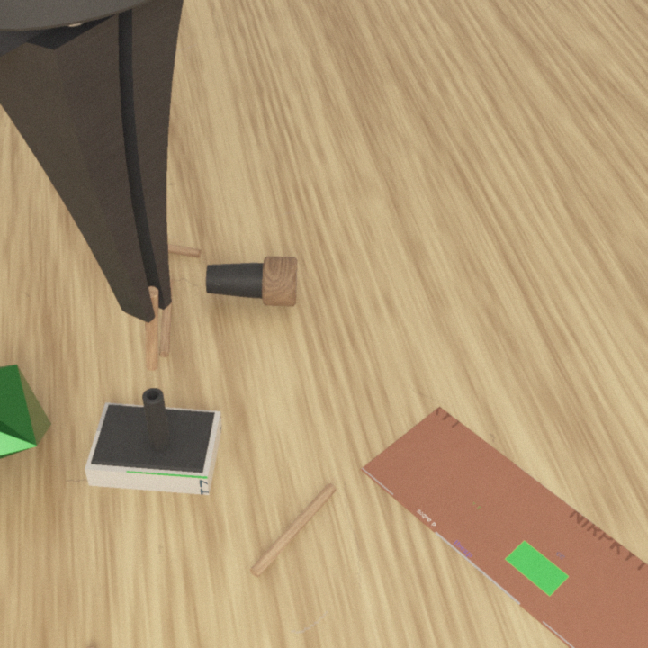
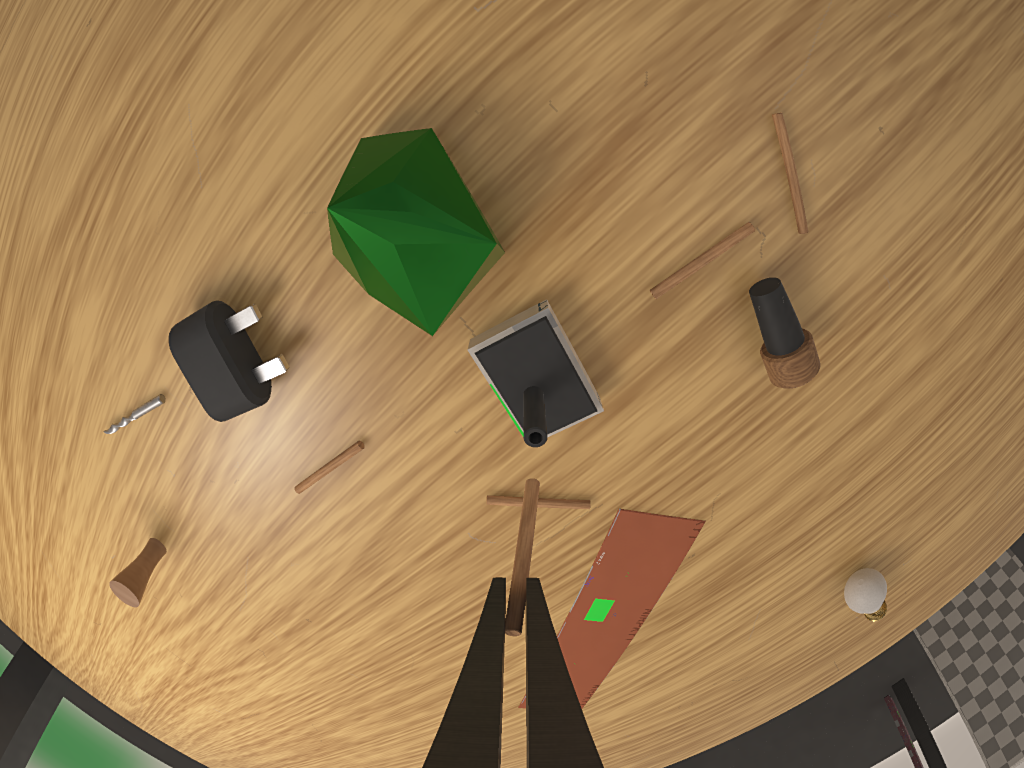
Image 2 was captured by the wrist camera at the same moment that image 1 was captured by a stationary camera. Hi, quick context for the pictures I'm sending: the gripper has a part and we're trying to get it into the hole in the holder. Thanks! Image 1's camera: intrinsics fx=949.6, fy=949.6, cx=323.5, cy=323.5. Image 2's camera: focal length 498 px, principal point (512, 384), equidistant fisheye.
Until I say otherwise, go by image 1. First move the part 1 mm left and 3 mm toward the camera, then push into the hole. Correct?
Not yet. That move goes the wrong way. Swing the part's rear end 4° left and 14° away from the camera, pivoting on its tip. Shift the part 1 mm left and 3 mm away from the camera. Then push it straight in.
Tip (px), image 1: (151, 365)
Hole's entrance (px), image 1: (152, 395)
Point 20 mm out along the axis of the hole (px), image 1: (146, 356)
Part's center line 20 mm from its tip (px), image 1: (151, 335)
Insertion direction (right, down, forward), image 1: [-0.03, 0.70, 0.71]
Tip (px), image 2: (532, 482)
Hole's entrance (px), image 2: (535, 438)
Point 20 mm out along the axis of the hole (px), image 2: (537, 477)
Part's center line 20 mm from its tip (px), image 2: (525, 542)
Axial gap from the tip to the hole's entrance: 18 mm
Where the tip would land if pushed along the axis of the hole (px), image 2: (531, 446)
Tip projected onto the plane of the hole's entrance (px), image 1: (157, 401)
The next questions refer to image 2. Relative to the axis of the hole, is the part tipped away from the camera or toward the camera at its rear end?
Away
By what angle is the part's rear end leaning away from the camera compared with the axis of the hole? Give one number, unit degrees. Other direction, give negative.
13
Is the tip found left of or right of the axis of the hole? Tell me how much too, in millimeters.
1 mm left
